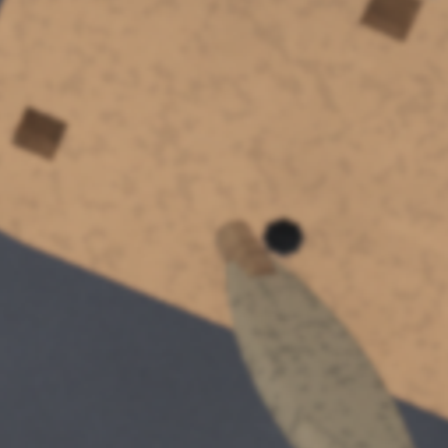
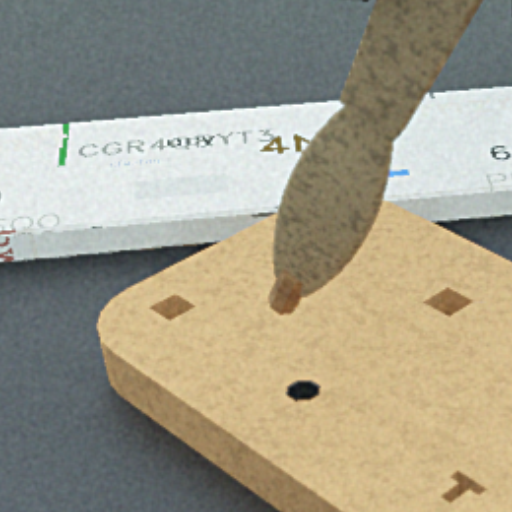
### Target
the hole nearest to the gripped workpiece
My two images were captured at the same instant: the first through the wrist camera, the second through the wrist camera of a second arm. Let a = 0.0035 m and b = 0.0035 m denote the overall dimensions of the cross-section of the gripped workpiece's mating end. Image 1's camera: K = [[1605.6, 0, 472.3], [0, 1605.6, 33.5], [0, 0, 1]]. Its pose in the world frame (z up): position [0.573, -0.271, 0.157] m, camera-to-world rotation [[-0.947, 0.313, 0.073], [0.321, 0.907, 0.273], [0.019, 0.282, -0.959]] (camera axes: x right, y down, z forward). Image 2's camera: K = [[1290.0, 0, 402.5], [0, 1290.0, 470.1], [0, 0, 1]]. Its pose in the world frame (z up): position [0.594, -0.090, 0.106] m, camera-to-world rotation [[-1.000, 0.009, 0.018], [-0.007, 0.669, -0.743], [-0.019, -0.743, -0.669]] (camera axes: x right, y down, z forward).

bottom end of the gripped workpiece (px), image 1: (231, 234)
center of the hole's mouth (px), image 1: (283, 237)
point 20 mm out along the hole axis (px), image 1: (262, 328)
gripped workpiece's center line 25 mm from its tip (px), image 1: (337, 412)
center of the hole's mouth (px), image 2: (303, 390)
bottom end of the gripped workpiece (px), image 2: (282, 302)
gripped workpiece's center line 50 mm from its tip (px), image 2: (414, 26)
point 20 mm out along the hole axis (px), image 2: (290, 251)
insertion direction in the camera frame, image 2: [0.02, 0.74, 0.67]
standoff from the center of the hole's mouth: 9.4 mm
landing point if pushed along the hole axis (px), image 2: (288, 363)
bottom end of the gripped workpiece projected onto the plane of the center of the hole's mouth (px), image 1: (243, 196)
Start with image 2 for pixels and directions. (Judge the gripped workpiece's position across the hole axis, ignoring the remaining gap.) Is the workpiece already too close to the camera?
No
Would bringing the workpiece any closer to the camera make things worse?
No
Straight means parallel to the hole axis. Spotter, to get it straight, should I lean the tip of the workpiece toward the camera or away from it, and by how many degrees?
Toward the camera, 27°
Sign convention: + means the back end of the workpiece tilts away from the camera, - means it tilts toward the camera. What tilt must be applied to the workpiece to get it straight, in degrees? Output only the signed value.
+27
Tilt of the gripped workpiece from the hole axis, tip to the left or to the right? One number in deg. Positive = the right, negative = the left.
-16
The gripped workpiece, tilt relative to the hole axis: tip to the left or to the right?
left
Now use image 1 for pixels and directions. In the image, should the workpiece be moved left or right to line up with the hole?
Right
